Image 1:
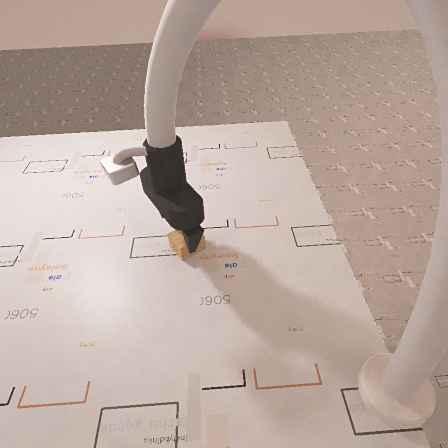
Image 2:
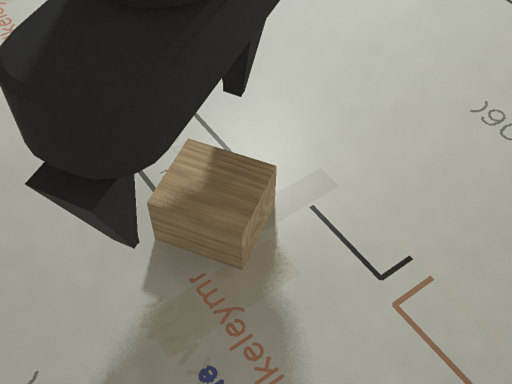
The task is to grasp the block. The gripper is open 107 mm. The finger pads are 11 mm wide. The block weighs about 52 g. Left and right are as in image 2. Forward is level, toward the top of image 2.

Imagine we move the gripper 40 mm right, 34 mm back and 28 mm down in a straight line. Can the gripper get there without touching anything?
Yes
